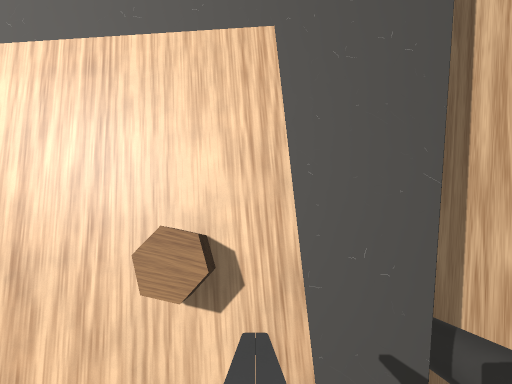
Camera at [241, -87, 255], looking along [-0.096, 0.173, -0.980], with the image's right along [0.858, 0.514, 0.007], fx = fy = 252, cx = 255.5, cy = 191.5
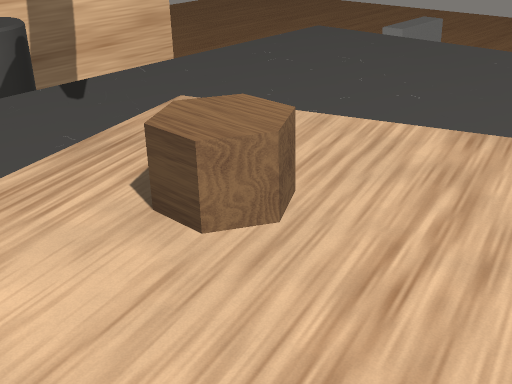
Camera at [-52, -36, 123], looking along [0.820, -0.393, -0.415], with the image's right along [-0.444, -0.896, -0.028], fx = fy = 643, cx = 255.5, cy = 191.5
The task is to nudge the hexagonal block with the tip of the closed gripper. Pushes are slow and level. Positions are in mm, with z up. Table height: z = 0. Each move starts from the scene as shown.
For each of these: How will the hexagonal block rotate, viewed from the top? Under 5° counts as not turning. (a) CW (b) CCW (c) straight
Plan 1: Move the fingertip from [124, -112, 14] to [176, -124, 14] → a
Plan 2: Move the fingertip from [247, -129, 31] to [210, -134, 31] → c
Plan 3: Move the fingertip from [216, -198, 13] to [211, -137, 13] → b
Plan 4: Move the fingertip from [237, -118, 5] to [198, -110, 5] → b
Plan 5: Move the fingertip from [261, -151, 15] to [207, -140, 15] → c
